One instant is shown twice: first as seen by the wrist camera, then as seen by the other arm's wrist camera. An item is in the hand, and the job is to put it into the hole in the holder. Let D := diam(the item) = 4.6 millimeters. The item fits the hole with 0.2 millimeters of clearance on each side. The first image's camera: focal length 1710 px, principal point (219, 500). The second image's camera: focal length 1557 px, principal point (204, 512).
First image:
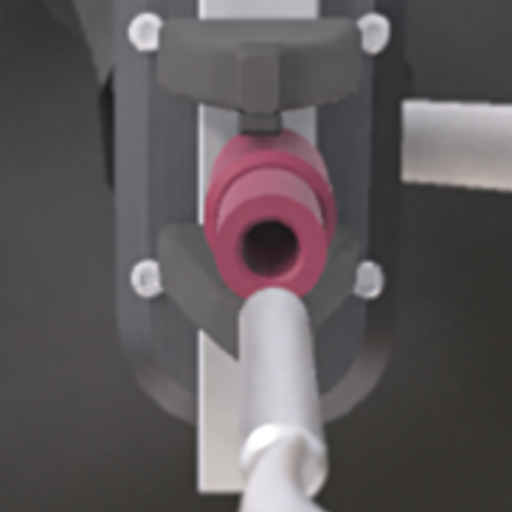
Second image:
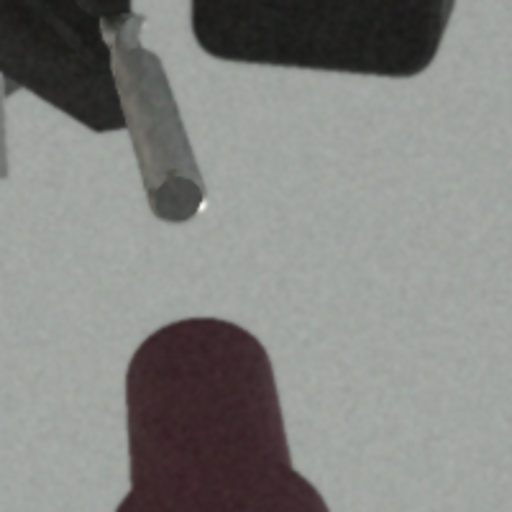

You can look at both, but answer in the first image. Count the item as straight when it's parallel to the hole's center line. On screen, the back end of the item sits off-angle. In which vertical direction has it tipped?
Down
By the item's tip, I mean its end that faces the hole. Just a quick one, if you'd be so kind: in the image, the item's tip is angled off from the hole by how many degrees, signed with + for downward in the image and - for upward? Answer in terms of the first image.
-5°
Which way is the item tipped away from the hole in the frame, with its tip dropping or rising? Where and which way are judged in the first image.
rising
